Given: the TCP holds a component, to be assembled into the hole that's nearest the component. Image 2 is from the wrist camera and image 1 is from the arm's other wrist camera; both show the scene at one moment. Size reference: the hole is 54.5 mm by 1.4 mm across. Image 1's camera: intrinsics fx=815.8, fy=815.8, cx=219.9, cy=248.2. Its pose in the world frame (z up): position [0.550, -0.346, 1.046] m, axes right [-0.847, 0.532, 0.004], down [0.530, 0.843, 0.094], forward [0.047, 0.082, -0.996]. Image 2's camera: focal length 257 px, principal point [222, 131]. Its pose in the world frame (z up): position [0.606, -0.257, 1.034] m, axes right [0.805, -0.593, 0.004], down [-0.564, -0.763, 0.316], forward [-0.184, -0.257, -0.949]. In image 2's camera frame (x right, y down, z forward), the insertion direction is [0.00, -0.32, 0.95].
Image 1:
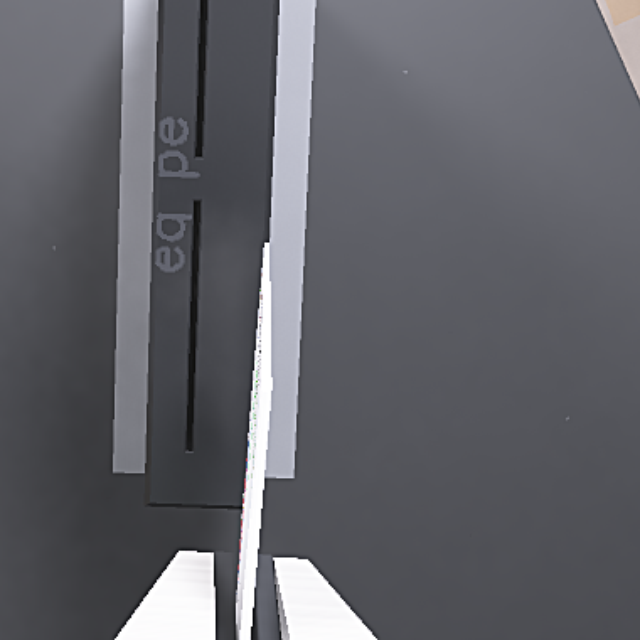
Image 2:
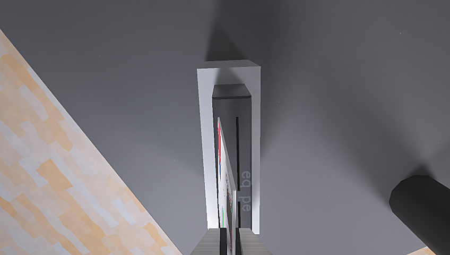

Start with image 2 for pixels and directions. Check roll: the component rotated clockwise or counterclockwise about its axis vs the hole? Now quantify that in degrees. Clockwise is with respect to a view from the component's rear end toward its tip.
clockwise, 2 degrees

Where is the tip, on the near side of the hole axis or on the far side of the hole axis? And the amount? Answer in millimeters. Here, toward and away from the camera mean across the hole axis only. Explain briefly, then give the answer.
Tip at [218, 161], hole at [238, 155]
Gap along the axis ≈ 21.2 mm
Pushed straight in, it lands at [219, 148]
Its miss has a component of 8.8 px to the near side
Scale that way ≈ 1.36 px/mm
Offset = 8.8 / 1.36 = 6.5 mm
Final answer: near side, 6.5 mm

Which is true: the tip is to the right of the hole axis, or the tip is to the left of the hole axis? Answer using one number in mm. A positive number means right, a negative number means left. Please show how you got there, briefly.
Tip at [218, 161], hole at [238, 155]
Gap along the axis ≈ 21.2 mm
Pushed straight in, it lands at [219, 148]
Its miss has a component of 18.3 px left
Scale that way ≈ 1.48 px/mm
Offset = 18.3 / 1.48 = 12.4 mm
Final answer: -12.4

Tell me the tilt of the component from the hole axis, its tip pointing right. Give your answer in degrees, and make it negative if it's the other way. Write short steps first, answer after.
Tip at [218, 161]
50 mm back along its center line: [224, 207]
If it were straight, that would be at [217, 213]
The difference has a component of 7.4 px right
At about 2.44 px/mm, that's 7.4 / 2.44 = 3.0 mm
Its rear end leans asin(3.0 / 50) = 3° that way, so its tip points left
Final answer: -3
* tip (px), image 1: [255, 383]
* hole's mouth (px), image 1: [193, 328]
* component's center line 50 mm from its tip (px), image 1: [249, 502]
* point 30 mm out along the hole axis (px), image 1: [188, 360]
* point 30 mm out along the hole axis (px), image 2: [241, 177]
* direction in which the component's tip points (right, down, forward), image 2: [-0.06, -0.26, 0.96]
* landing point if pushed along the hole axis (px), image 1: [250, 357]

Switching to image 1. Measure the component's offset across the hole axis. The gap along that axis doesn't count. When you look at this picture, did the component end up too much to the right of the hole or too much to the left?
right

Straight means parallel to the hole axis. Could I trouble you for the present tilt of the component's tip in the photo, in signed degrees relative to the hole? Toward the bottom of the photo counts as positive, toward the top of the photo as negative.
-3°

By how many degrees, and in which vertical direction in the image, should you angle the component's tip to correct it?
3° down
